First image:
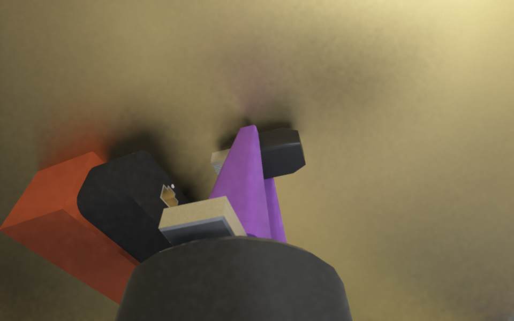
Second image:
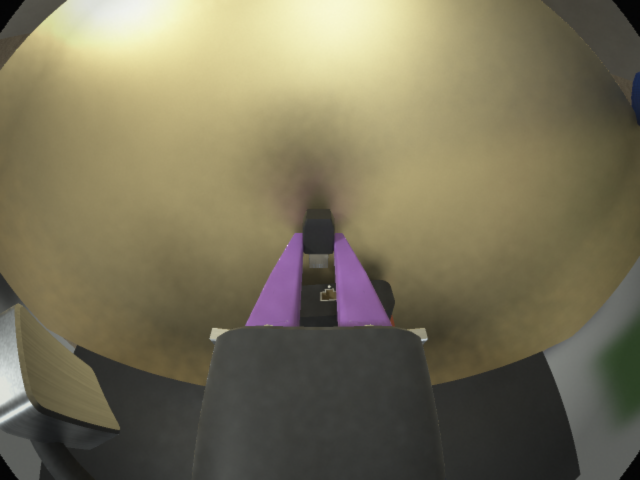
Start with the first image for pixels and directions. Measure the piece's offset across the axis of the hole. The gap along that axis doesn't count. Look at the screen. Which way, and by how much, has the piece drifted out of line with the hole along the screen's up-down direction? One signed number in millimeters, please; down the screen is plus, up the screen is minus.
-8 mm
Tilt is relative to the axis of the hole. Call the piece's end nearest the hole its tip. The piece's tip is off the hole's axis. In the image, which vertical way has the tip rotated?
Up
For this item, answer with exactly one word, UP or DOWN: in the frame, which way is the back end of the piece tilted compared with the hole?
DOWN
